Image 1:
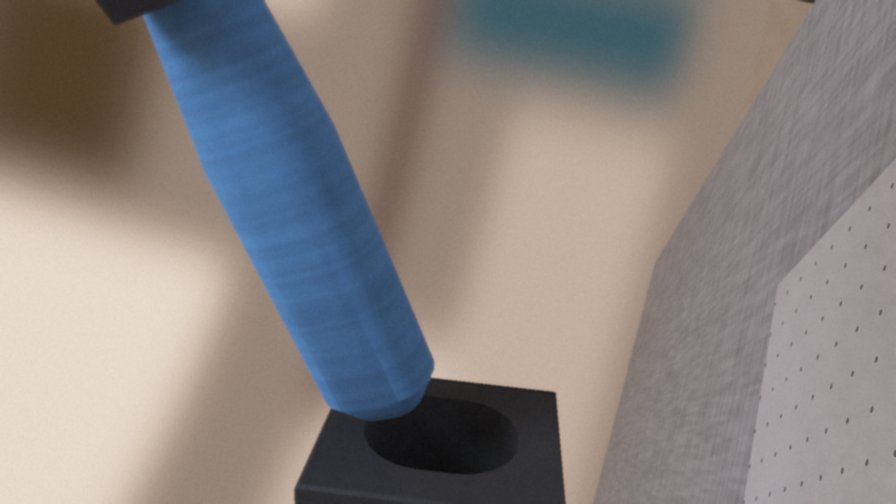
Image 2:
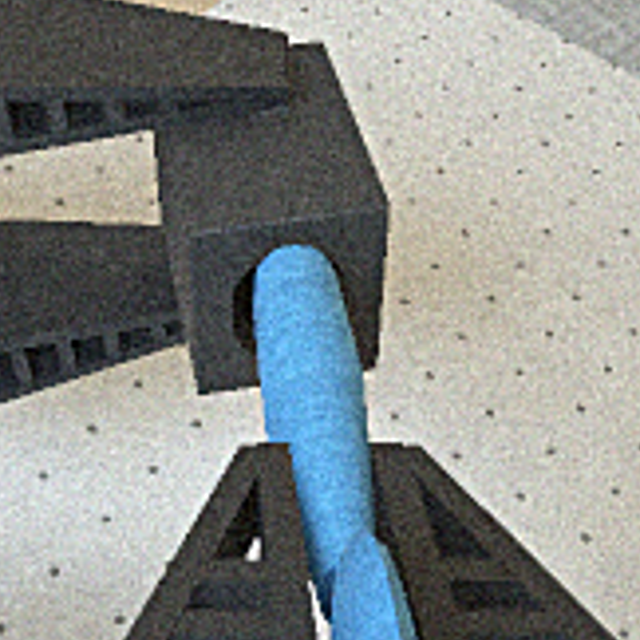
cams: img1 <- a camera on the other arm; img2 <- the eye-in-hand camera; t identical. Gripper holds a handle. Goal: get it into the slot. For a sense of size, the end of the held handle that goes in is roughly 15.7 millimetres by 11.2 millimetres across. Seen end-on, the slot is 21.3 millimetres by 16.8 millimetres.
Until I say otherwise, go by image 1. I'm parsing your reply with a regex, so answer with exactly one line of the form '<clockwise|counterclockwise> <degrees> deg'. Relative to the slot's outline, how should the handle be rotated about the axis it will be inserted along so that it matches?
counterclockwise 4.4 deg

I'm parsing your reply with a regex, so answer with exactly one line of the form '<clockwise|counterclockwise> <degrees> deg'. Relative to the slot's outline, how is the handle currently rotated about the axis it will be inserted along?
clockwise 4.4 deg

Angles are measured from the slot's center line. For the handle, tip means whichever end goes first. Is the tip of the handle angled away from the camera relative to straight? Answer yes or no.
yes

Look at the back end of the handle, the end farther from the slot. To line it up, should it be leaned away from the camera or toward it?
Away

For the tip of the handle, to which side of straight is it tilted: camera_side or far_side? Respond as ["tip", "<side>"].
["tip", "far_side"]

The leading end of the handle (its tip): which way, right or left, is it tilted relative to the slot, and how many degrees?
Right, 22.9°

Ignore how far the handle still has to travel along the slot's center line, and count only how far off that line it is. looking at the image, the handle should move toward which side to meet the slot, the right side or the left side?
the right side

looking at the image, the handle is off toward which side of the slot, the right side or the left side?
the left side
